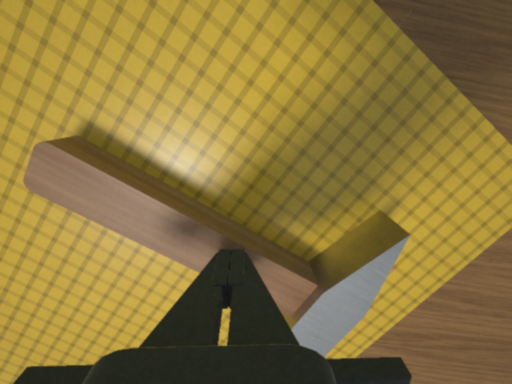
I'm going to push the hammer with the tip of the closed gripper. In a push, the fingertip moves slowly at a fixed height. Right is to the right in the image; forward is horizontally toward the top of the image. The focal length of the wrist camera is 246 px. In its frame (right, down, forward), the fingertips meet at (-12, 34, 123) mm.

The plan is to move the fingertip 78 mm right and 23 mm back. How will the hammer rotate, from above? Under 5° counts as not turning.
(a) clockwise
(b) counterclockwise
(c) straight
a
